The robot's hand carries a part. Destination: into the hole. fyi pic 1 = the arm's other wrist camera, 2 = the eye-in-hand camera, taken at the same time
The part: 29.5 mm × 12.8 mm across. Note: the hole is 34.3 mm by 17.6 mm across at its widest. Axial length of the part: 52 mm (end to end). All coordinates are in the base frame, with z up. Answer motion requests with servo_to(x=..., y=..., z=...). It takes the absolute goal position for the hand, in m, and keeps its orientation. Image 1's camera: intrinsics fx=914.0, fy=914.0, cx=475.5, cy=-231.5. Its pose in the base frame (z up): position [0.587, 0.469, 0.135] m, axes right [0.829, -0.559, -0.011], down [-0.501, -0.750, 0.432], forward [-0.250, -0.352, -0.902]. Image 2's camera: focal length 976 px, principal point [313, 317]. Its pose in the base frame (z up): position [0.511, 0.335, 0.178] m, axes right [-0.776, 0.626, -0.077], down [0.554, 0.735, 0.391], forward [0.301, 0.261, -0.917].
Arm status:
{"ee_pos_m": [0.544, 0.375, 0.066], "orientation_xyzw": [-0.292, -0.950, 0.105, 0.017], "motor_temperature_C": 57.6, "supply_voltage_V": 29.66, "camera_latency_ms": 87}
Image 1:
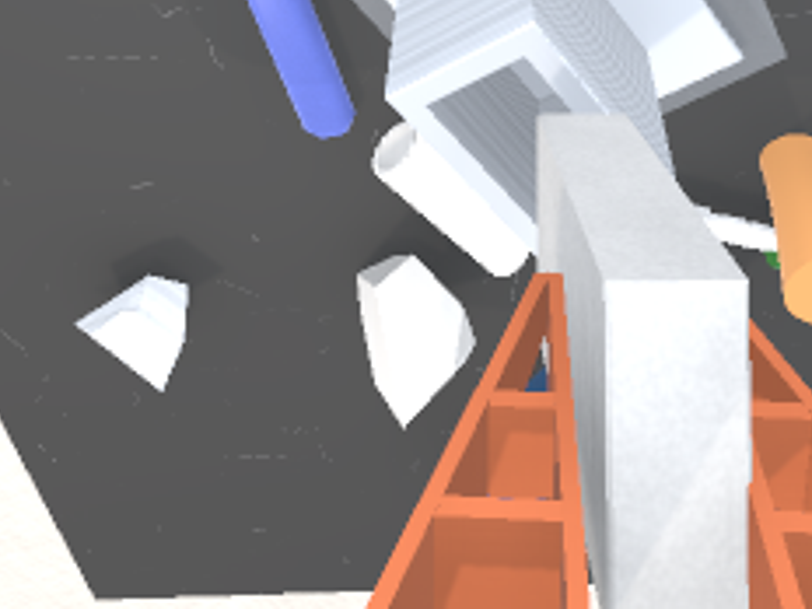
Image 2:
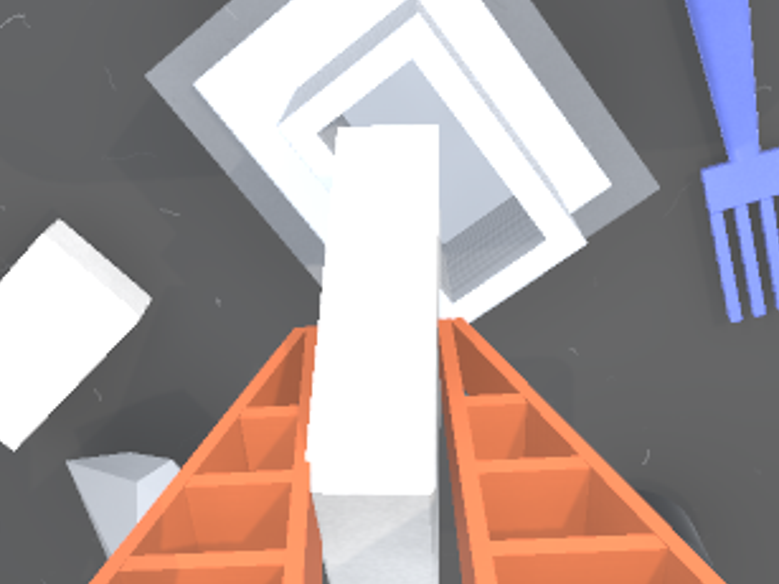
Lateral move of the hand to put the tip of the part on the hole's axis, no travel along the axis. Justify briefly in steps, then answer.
Now at [0.544, 0.375, 0.066]
Move by [-0.004, 0.004, 0.000]
x: 0.544 - 0.004 = 0.540
y: 0.375 + 0.004 = 0.379
z: 0.066 + 0.000 = 0.066
=> servo_to(x=0.540, y=0.379, z=0.066)
